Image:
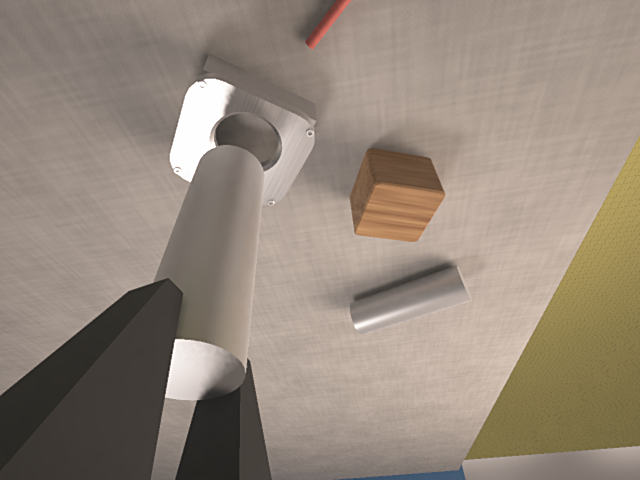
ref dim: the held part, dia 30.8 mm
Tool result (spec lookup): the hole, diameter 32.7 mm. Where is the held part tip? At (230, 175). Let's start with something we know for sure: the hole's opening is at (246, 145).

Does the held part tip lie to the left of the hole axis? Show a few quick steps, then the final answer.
Tip at (230, 175), hole at (246, 145)
Gap along the axis ≈ 24.9 mm
Pushed straight in, it lands at (237, 145)
Its miss has a component of 8.9 px to the left
Scale that way ≈ 2.03 px/mm
Offset = 8.9 / 2.03 = 4.4 mm
Answer: yes
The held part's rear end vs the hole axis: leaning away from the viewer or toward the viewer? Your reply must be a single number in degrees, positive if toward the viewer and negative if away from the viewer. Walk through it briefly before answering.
If it were straight, the held part would be seen about 39° from end-on
It's seen about 33° from end-on
Its rear end leans 39 - 33 = 6° toward the viewer, so its tip points away from the viewer
Answer: 6
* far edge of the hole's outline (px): (241, 170)
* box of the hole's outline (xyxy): [213, 115, 278, 171]
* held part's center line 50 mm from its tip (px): (214, 248)
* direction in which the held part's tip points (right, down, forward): [-0.06, -0.66, 0.75]
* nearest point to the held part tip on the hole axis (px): (240, 175)
